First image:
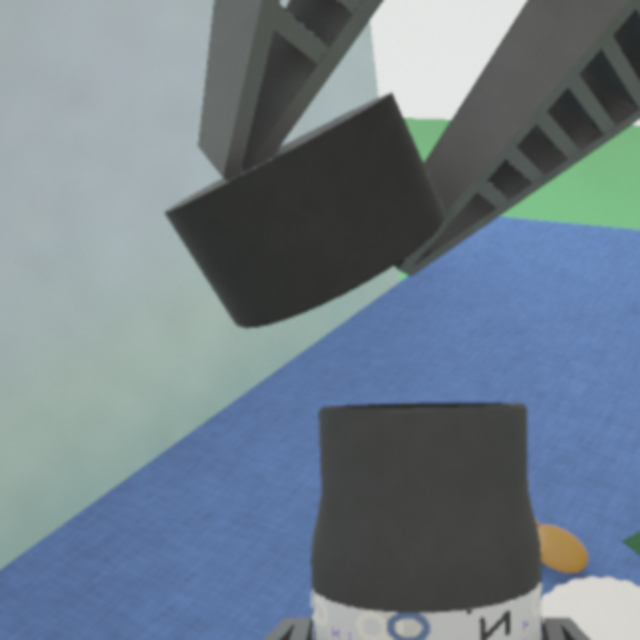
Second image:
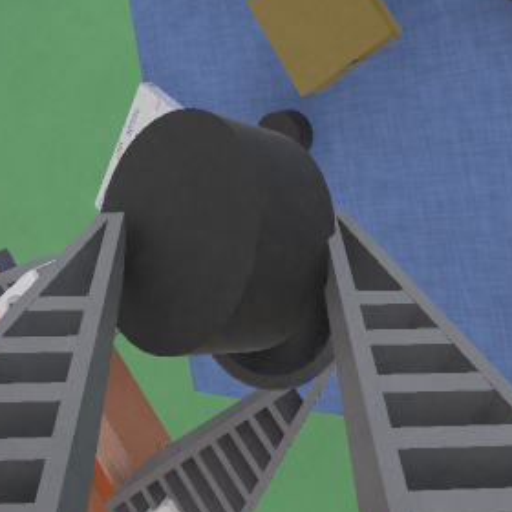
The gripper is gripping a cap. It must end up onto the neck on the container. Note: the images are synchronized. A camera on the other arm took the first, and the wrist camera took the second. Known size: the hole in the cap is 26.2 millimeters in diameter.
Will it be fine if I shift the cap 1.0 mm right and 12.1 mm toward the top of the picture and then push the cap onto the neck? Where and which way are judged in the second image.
No. That move goes the wrong way. Swing the cap's tail end 33 degrees right and 6 degrees toward the bottom of the picture, pivoting on its leading end. Move the cap 1.0 mm right and 12.1 mm toward the bottom of the picture. Then guide it straight on.
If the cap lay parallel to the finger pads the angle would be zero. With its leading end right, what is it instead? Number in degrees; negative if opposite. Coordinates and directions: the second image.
44
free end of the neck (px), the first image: (423, 405)
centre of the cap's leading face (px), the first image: (339, 267)
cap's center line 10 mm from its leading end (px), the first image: (299, 191)
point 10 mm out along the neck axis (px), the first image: (421, 321)
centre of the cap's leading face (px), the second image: (248, 234)
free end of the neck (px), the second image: (271, 307)
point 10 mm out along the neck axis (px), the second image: (262, 317)
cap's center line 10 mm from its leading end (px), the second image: (197, 228)
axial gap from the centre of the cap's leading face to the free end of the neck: 17.5 mm
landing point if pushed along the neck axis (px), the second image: (264, 230)
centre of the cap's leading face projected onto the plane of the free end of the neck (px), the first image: (344, 405)
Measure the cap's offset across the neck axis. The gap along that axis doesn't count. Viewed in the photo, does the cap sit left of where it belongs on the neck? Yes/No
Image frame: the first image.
Yes
